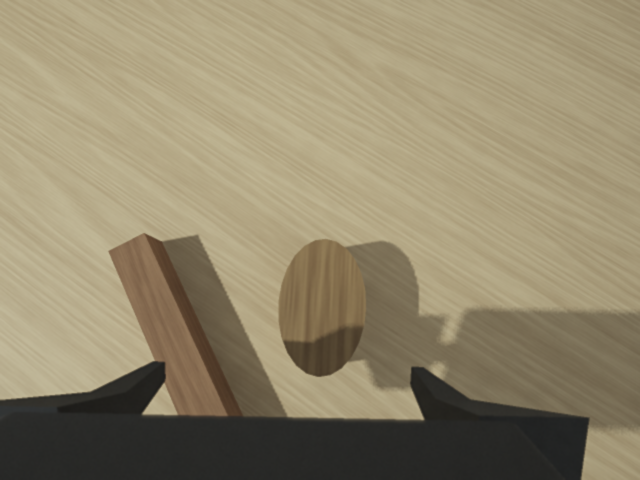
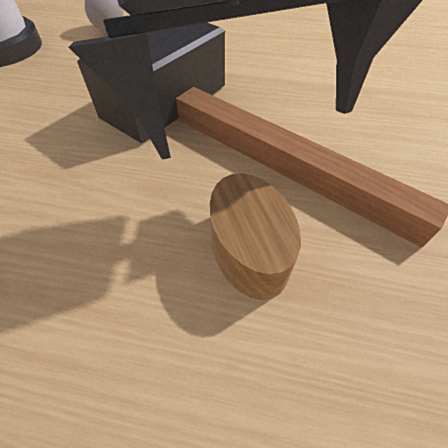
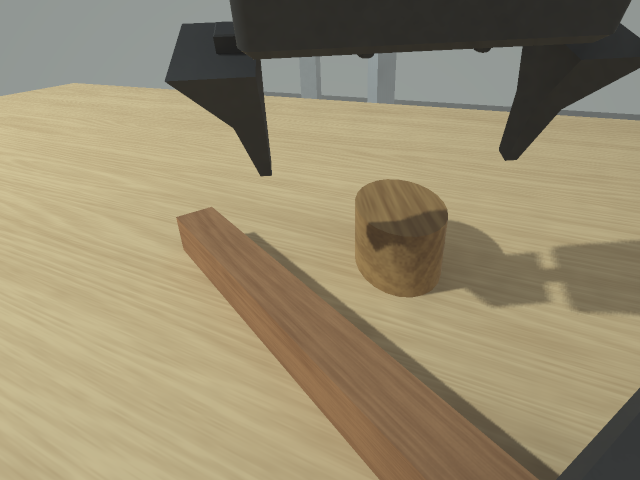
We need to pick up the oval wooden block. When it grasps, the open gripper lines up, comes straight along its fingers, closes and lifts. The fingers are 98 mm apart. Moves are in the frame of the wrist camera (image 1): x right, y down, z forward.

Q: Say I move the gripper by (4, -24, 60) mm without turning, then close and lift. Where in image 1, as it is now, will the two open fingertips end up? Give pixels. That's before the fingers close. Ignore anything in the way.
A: (221, 287) and (388, 291)

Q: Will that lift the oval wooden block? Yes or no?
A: Yes

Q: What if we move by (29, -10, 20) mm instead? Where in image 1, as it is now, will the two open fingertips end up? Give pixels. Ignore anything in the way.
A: (249, 331) and (460, 335)
